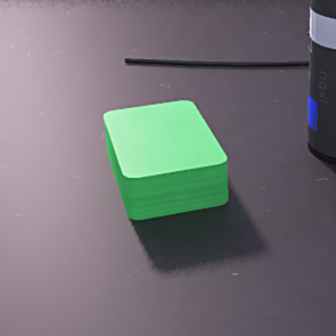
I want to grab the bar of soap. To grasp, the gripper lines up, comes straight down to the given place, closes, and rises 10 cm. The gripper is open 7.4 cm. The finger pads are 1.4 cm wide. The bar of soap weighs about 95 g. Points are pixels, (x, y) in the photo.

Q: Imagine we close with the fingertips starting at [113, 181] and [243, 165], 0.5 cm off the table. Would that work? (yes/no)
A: yes
